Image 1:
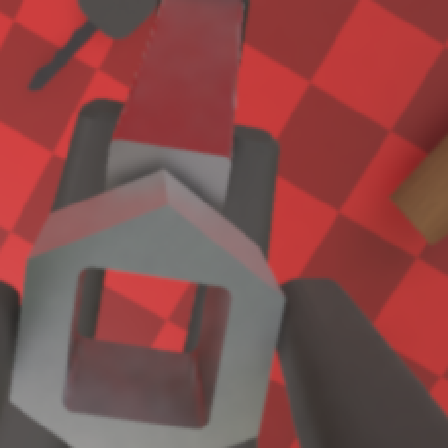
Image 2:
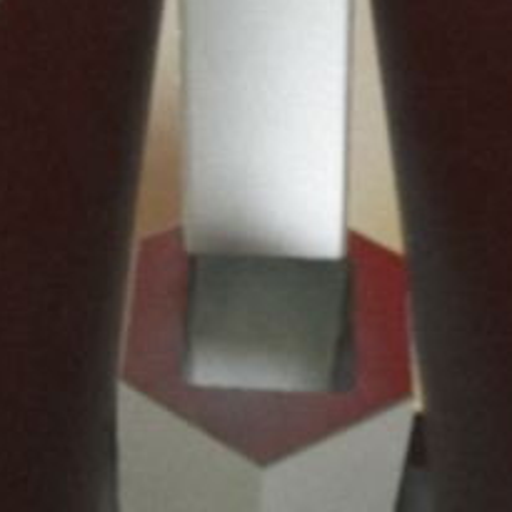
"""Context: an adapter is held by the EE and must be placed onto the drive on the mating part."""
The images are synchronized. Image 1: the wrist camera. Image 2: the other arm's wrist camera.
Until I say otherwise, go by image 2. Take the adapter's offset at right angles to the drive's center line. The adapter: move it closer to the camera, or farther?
Farther
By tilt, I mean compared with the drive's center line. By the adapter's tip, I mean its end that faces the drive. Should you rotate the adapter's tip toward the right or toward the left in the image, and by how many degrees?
Toward the left, 3°
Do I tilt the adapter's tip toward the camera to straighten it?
No.
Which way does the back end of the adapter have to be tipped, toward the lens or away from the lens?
Toward the lens
